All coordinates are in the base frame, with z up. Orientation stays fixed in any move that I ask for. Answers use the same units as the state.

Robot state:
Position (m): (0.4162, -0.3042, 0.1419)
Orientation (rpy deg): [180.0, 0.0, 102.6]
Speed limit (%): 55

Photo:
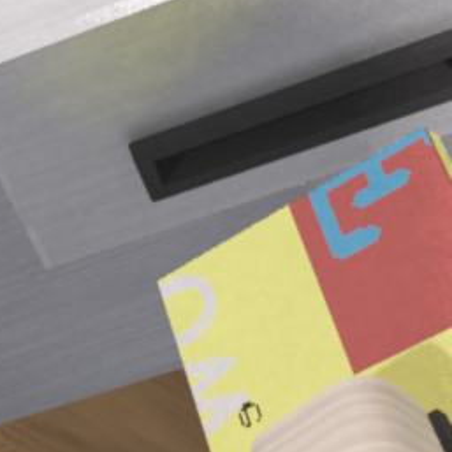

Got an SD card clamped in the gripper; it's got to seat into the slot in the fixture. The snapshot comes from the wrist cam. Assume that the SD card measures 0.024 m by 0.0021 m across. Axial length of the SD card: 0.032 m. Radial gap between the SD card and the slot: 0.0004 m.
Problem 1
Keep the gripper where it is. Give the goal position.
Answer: (0.4162, -0.3042, 0.1419)
